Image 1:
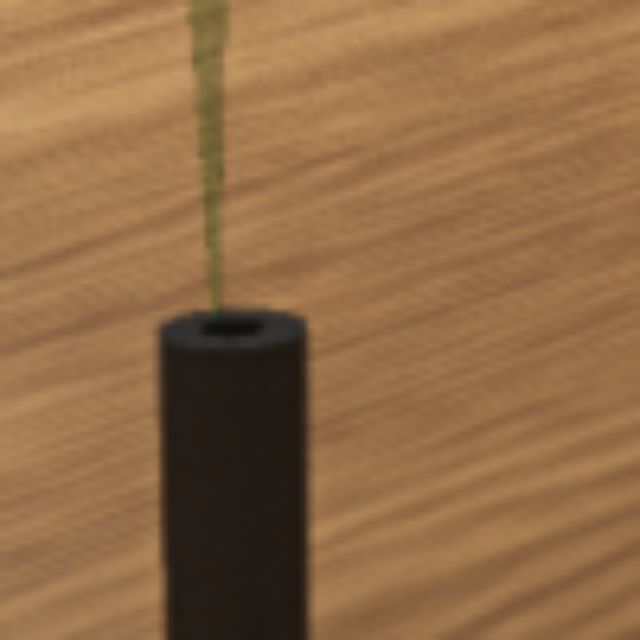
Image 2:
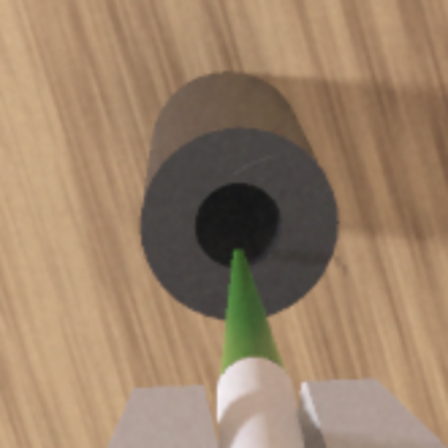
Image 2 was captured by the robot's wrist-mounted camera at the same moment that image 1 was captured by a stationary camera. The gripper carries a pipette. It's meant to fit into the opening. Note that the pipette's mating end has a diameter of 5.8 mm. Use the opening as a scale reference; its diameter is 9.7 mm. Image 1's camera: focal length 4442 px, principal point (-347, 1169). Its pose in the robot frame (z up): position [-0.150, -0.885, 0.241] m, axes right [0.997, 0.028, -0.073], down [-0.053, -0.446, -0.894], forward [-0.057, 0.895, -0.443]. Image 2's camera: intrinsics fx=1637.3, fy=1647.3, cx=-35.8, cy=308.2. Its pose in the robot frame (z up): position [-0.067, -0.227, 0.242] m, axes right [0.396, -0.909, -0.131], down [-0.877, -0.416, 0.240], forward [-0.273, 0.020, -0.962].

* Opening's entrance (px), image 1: (232, 328)
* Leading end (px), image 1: (215, 317)
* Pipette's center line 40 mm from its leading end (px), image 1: (208, 42)
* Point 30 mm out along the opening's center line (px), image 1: (229, 124)
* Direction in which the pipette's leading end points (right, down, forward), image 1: [0.08, 0.89, 0.44]
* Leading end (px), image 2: (238, 254)
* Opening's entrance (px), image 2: (238, 225)
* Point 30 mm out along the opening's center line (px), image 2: (247, 286)
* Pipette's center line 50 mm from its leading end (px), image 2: (253, 384)
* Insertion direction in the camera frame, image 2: [0.13, -0.24, 0.96]
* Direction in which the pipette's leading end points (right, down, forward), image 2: [0.14, -0.24, 0.96]
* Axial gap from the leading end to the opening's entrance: 2.2 mm
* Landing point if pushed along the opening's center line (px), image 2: (238, 250)
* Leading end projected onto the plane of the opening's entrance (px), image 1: (215, 331)
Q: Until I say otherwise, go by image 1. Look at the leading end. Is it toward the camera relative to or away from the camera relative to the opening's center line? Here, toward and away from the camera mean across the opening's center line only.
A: Toward
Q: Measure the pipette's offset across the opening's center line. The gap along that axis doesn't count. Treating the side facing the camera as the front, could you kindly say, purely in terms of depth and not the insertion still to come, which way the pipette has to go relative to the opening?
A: Toward the back
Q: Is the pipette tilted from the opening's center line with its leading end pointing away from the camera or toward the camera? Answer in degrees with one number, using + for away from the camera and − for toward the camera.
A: 0
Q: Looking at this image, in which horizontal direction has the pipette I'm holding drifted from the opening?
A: To the left.
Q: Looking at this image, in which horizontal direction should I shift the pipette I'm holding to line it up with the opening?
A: To the right.
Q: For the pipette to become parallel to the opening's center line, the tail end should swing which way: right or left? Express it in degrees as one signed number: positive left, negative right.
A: 0
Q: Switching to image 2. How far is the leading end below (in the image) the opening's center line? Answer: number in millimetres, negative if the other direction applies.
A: 2.8
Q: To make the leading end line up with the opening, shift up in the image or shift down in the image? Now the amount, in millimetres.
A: Up, 2.8 mm
